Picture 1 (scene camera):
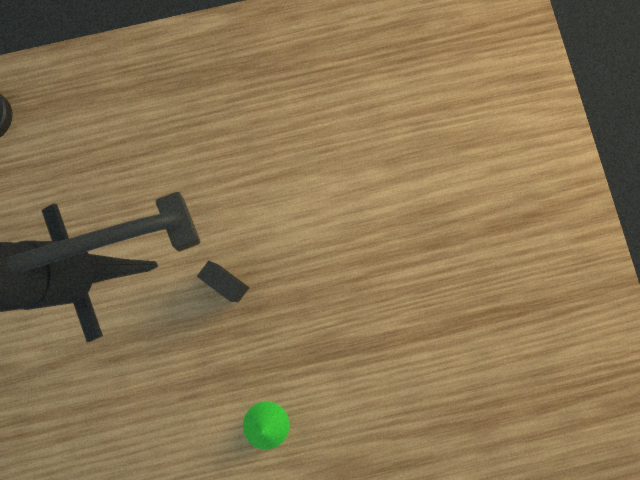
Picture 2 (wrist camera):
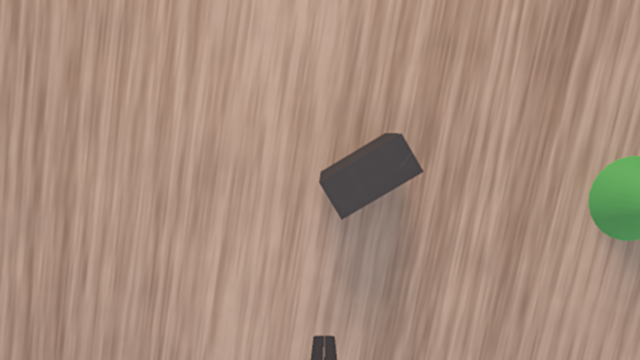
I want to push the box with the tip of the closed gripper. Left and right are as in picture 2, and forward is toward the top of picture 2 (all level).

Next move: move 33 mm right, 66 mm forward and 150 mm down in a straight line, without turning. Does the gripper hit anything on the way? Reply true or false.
true
